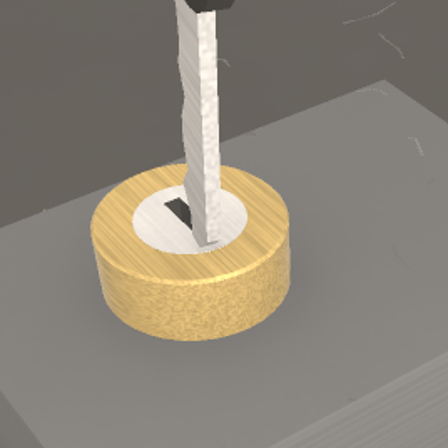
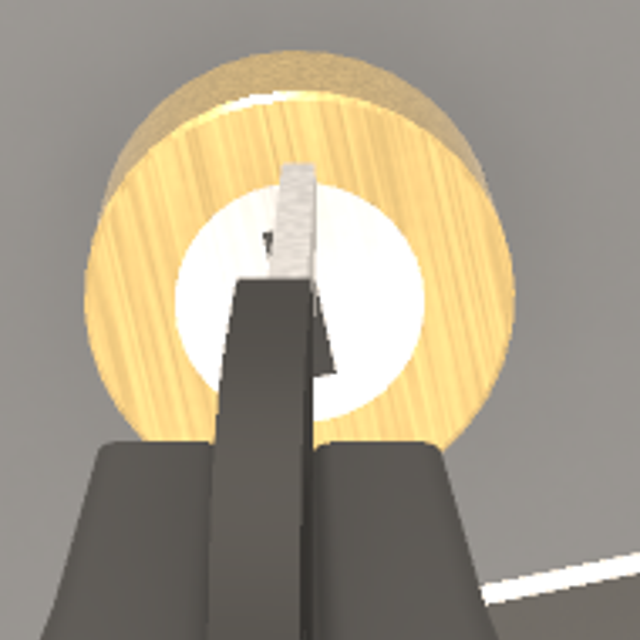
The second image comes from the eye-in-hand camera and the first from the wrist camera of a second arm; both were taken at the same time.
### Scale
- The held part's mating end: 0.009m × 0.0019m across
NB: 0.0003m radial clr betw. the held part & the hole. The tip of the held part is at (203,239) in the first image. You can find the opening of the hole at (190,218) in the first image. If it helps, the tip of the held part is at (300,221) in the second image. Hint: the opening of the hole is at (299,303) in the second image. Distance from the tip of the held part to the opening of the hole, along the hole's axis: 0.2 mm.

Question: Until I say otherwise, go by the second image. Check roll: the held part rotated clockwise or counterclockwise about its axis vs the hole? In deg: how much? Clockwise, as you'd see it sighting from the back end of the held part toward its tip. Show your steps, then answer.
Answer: Across its tip, its midline runs from (284,221) to (316,221)
Matched to the hole, that would run from (284,224) to (315,218)
So it's rolled about 13° clockwise
=> Clockwise, 13°
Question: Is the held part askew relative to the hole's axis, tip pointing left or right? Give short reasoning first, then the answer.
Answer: Tip at (300,221)
30 mm back along its center line: (280,444)
If it were straight, that would be at (311,456)
The difference has a component of 29.9 px left
At about 22.83 px/mm, that's 29.9 / 22.83 = 1.3 mm
Its back end leans asin(1.3 / 30) = 2° that way, so its tip points right
=> Right
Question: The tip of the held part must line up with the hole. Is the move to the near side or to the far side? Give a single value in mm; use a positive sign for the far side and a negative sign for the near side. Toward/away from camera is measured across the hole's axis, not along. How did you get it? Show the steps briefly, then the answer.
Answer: The second image: tip at (300,221), hole at (299,303)
The first image: tip at (203,239), hole at (190,218)
Let g be the gap along the axis, d the offset away from the second image's camera, and s the offset to the right in the second image
s ≈ 0.2 mm
In the second image it looks -4.7 mm out along the axis: 0.37 g + 0.93 d = -4.7
In the first image it looks -2.8 mm out along the axis: 0.81 g + 0.56 d - 0.18 s = -2.8
Solving: g = 0.1 mm, d = -5.1 mm
=> 5.1
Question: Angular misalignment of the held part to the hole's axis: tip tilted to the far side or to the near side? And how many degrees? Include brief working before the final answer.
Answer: Tip at (300,221)
30 mm back along its center line: (280,444)
If it were straight, that would be at (311,456)
The difference has a component of 12.7 px to the near side
At about 21.71 px/mm, that's 12.7 / 21.71 = 0.6 mm
Its back end leans asin(0.6 / 30) = 1° that way, so its tip points to the far side
=> Far side, 1°
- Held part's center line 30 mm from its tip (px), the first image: (192,7)
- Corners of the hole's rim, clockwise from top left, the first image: (163,203), (179,197), (217,233), (201,240)
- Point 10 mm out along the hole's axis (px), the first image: (182,150)
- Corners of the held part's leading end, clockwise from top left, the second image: (284,199), (316,199), (316,243), (284,243)
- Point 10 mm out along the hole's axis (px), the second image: (302,373)
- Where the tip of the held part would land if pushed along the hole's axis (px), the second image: (300,220)
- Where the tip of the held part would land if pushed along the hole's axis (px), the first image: (203,240)
